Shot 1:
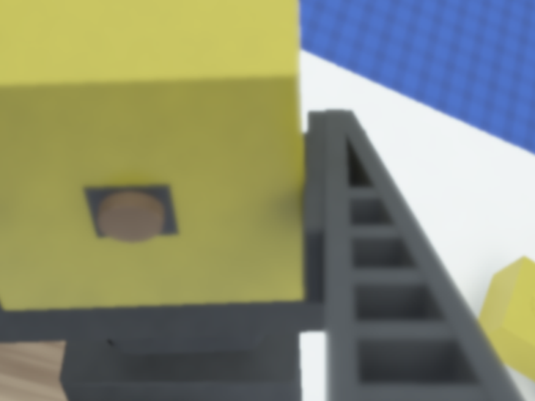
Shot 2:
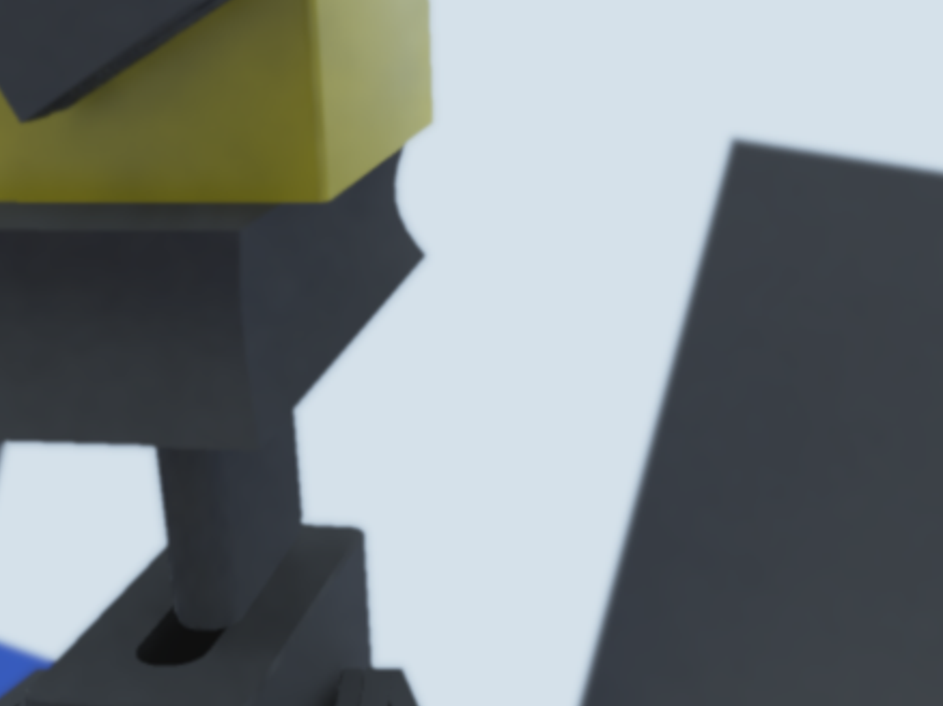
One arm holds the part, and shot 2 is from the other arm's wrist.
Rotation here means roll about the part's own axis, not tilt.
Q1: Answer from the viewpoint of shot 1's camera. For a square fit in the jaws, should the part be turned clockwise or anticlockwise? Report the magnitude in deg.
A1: 2 degrees clockwise
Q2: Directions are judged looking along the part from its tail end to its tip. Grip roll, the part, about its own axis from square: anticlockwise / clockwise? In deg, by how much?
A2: 2 degrees anticlockwise
